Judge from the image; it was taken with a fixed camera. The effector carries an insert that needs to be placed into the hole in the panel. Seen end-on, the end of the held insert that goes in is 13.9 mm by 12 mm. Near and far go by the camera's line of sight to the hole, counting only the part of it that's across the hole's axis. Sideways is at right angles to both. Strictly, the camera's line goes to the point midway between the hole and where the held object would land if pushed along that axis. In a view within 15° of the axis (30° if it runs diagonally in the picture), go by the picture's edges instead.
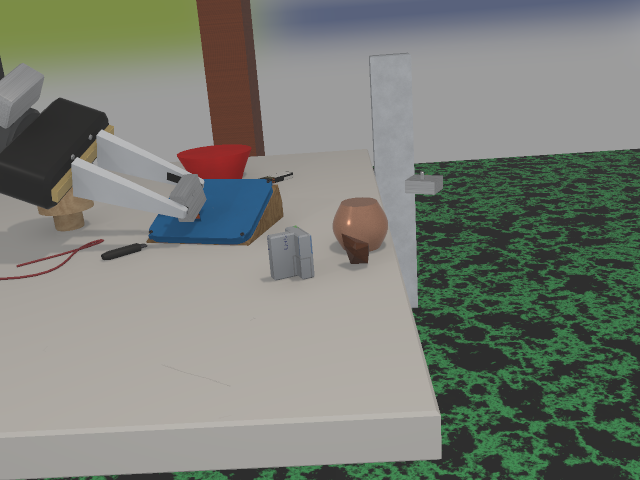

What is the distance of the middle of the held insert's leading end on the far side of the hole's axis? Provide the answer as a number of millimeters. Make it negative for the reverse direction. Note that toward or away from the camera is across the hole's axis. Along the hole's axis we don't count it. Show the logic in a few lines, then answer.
Tip at (195, 215), hole at (196, 218)
Gap along the axis ≈ 3.5 mm
Pushed straight in, it lands at (196, 218)
Its miss has a component of 0.0 px towards the camera
Scale that way ≈ 0.57 px/mm
Offset = 0.0 / 0.57 = 0.0 mm
Answer: 0.0
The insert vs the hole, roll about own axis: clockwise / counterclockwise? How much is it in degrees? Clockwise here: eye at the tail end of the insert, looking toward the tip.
Unclear from this view: somewhere between 14° clockwise and 16° counterclockwise. A closer look or another angle would help.
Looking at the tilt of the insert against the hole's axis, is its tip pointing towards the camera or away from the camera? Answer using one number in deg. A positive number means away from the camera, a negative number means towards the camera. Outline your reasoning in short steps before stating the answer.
If it were straight, the insert would be seen about 56° from end-on
It's seen about 56° from end-on
Its tail end leans 56 - 56 = 0°
Answer: 0
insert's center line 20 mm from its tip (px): (189, 199)
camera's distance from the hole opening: 66.6 cm
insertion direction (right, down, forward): [0.18, 0.75, 0.63]
